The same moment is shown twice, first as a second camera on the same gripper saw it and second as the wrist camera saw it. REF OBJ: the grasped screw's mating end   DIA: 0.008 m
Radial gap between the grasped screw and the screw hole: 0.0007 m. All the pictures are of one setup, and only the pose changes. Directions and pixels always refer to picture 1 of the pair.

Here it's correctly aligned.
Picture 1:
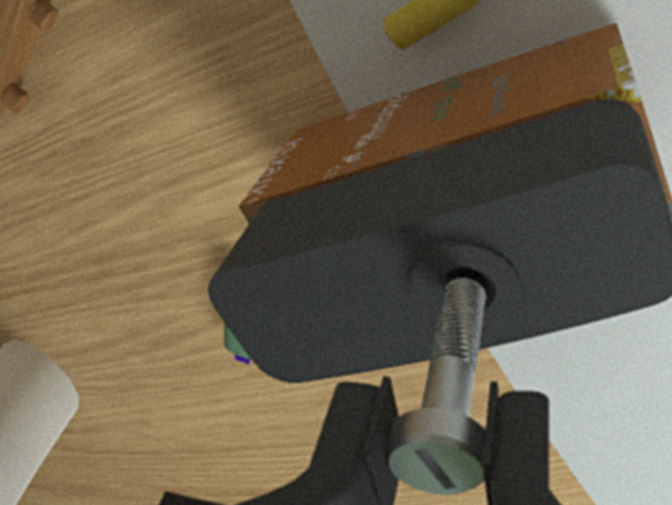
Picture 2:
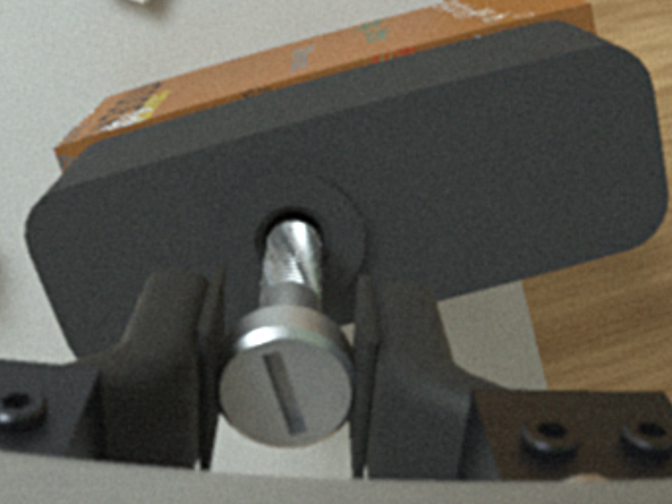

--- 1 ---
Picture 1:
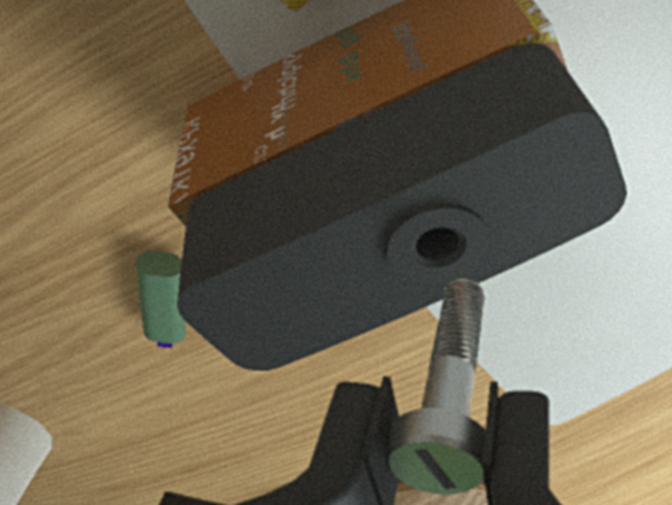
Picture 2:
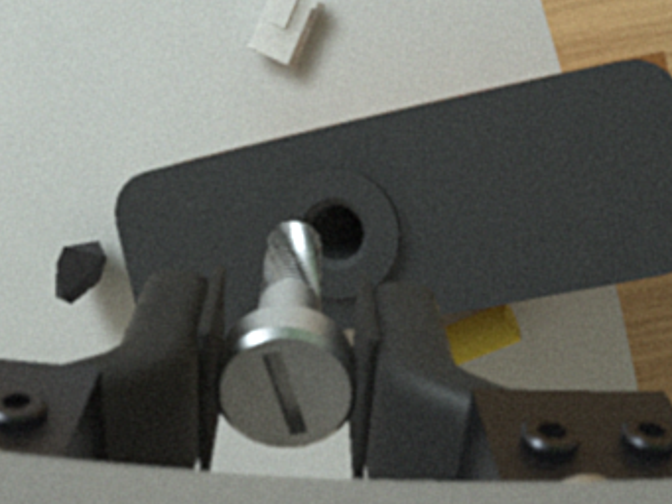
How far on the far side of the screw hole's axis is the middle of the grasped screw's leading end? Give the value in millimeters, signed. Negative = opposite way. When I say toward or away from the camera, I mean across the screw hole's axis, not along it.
0
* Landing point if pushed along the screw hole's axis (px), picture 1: (449, 246)
